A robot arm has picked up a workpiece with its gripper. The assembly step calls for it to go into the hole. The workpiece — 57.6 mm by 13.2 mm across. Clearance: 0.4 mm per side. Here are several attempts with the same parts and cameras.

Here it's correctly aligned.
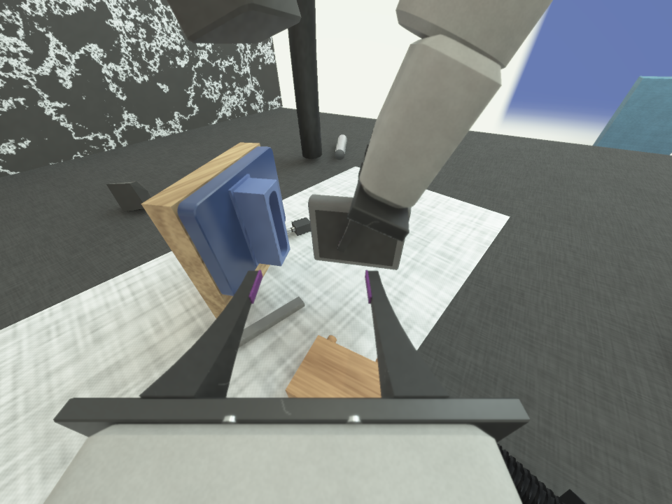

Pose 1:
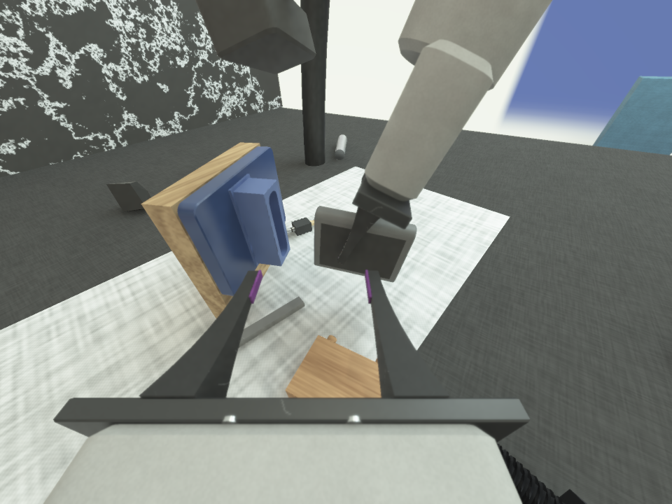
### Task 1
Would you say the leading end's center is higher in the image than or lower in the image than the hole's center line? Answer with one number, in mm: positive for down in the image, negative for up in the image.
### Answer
6.0
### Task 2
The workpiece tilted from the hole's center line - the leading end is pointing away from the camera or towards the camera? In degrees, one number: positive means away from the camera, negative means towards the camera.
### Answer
-4
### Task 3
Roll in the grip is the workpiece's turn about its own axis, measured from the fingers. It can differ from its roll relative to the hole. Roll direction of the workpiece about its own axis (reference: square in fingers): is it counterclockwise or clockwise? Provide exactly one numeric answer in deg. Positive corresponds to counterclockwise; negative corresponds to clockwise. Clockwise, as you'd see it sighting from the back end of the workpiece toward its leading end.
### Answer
15
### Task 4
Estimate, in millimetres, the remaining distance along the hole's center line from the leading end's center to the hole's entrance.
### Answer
30.5 mm
